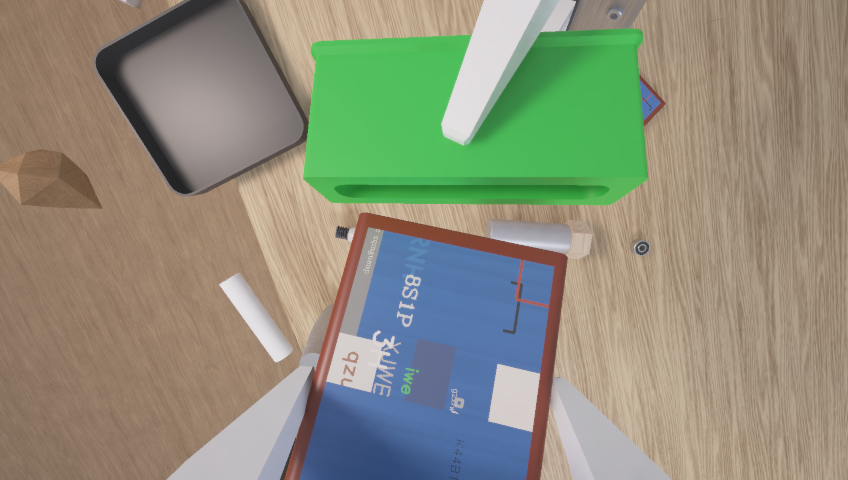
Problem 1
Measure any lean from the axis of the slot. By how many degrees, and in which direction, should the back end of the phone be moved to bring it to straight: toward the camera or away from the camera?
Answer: 4.6°, away from the camera
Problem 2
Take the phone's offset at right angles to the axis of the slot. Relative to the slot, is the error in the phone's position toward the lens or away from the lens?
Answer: Away from the lens
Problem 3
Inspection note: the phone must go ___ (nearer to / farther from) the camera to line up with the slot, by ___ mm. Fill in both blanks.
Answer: Nearer to, 26.6 mm
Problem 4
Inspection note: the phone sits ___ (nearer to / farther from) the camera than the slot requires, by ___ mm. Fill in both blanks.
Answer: Farther from, 26.6 mm
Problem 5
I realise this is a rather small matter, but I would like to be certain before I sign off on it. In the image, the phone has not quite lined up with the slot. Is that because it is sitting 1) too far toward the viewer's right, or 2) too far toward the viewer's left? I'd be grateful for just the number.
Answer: 2
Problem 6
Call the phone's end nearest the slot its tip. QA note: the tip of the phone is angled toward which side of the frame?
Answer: Right
